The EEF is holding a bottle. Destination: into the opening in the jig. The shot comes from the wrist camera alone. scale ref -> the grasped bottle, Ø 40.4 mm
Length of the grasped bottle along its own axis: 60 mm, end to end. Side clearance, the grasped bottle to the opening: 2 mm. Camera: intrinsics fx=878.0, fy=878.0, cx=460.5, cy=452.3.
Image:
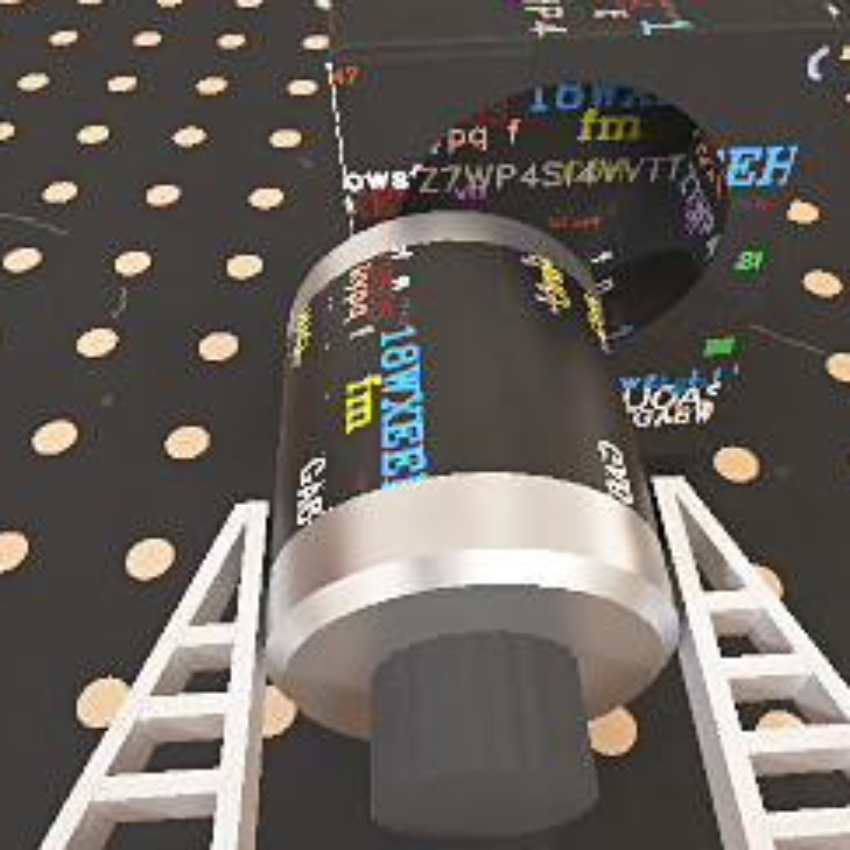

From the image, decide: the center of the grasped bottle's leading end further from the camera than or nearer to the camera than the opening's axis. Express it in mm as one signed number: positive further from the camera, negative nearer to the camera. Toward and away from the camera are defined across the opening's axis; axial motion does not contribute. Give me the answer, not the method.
3.0
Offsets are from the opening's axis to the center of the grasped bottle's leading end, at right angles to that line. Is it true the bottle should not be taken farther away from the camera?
Yes
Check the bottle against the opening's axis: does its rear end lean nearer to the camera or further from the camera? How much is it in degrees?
0°
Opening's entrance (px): [561, 238]
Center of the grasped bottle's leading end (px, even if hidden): [446, 330]
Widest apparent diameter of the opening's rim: 338 px
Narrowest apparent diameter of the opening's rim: 265 px
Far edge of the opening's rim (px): [570, 353]
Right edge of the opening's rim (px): [727, 211]
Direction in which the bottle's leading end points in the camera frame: [-0.07, -0.78, 0.62]
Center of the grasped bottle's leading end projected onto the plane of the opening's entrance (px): [441, 276]
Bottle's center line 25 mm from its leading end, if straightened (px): [458, 483]
